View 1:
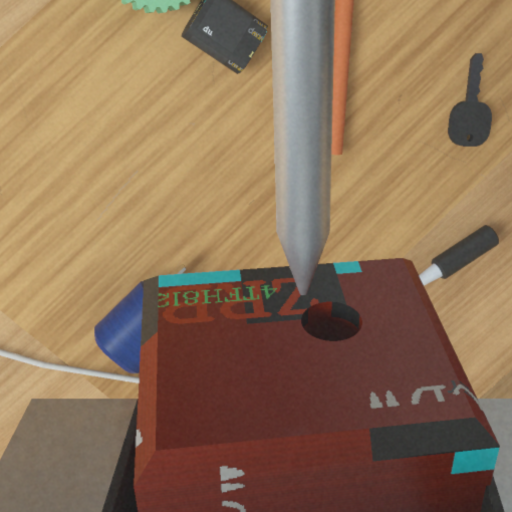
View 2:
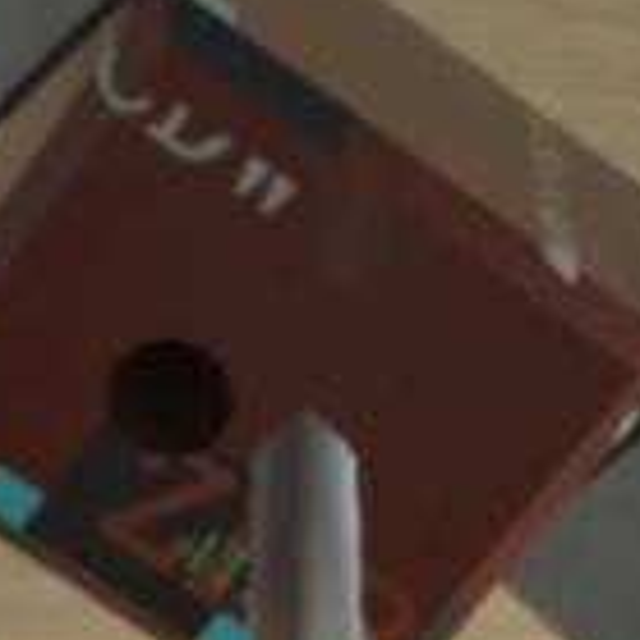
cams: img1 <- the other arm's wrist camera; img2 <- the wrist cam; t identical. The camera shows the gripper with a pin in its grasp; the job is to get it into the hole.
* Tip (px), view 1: [303, 292]
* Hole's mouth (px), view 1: [331, 320]
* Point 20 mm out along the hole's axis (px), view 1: [339, 161]
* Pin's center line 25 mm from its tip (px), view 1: [302, 40]
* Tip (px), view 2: [304, 415]
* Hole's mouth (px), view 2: [169, 398]
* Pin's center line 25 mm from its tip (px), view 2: [304, 624]
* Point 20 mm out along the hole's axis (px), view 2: [144, 548]
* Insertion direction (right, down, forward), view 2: [0.05, -0.46, 0.89]
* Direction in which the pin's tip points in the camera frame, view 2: [0.02, -0.46, 0.89]
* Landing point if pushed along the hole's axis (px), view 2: [308, 351]
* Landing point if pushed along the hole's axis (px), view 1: [301, 364]
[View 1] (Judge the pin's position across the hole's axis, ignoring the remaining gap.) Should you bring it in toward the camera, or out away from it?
Out away from it
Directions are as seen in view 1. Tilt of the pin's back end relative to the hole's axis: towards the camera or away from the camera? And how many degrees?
Towards, 1°
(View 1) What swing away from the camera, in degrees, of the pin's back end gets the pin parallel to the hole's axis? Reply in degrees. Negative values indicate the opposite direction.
1
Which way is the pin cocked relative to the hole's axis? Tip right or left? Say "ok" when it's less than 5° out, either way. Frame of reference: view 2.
ok
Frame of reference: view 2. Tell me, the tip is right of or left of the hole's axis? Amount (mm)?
Right, 7.0 mm
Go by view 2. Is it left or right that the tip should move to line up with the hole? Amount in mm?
Left, 7.0 mm
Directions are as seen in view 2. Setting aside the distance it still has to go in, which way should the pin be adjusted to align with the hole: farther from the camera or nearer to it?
Farther
